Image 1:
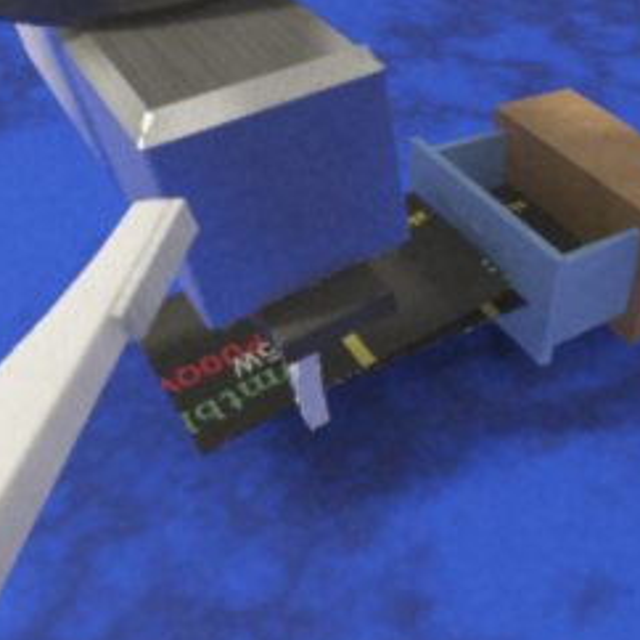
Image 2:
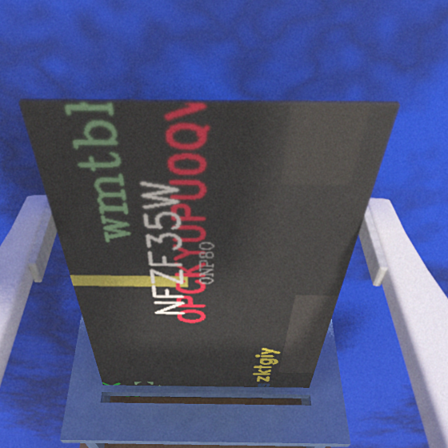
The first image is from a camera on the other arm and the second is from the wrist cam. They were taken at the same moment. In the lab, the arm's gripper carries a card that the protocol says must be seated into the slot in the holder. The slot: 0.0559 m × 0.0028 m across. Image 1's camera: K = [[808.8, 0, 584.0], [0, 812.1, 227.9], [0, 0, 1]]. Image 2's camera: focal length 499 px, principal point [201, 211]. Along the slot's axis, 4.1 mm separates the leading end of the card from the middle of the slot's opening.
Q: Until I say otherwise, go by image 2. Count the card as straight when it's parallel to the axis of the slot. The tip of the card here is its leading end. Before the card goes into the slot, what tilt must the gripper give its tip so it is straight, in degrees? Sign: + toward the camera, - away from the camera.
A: -9°
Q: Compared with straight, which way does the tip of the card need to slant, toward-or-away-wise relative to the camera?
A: Away from the camera
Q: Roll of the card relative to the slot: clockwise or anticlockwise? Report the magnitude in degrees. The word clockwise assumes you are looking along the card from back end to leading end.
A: 0°
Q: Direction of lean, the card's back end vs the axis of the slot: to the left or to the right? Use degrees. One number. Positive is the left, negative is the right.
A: 0
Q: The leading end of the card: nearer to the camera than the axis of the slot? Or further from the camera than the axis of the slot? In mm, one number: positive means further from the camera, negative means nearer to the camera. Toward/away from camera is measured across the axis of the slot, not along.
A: +2.3
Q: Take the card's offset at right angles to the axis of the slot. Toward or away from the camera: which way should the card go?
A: Toward the camera
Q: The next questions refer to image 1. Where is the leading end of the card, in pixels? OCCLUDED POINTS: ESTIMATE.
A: [462, 235]
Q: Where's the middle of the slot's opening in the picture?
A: [474, 225]
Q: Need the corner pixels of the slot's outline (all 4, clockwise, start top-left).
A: [423, 177], [532, 272], [531, 280], [423, 184]
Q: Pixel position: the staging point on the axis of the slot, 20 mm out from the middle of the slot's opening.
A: [414, 245]
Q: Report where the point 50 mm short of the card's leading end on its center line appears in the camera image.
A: [301, 312]
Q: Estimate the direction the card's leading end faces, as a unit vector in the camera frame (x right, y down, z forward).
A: [0.76, -0.40, 0.51]
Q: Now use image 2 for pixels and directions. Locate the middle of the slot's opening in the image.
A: [205, 398]
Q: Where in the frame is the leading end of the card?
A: [205, 385]
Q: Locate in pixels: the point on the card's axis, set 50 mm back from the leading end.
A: [206, 263]
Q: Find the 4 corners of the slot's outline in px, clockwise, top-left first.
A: [101, 392], [310, 394], [311, 405], [100, 402]
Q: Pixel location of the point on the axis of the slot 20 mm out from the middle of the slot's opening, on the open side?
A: [205, 372]
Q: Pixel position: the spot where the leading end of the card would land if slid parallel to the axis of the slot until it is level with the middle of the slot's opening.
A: [205, 390]
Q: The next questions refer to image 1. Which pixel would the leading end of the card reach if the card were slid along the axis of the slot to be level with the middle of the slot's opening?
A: [473, 231]
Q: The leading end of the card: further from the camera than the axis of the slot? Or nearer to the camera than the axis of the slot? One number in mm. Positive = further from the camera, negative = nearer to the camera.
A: +1.5
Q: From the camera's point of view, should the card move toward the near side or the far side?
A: Toward the near side.
